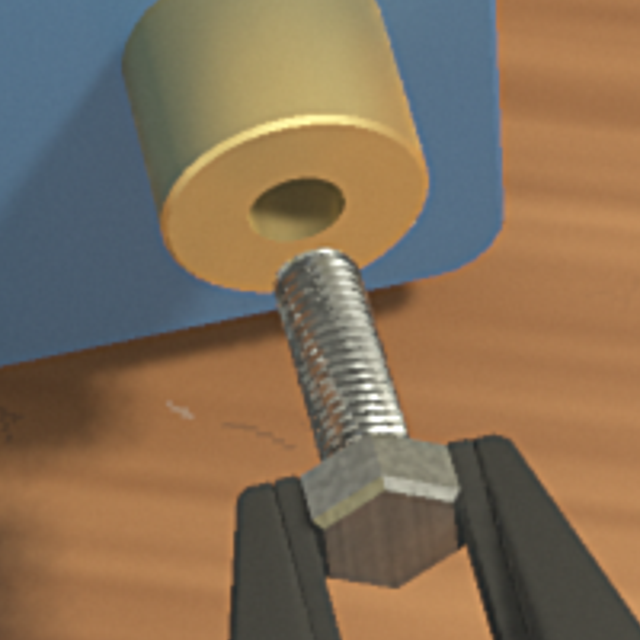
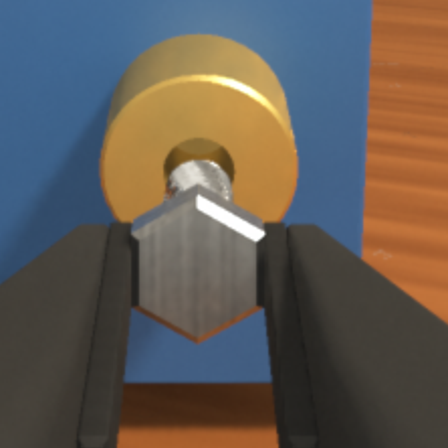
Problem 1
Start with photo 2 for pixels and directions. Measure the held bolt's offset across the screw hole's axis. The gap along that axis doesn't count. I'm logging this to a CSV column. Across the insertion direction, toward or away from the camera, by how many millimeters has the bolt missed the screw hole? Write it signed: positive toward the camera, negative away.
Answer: 1

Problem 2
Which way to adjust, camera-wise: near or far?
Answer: Far.

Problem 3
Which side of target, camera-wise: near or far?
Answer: Near.

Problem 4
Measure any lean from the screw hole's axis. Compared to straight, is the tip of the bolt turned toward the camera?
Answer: No

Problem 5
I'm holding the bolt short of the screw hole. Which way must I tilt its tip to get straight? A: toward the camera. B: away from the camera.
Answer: A
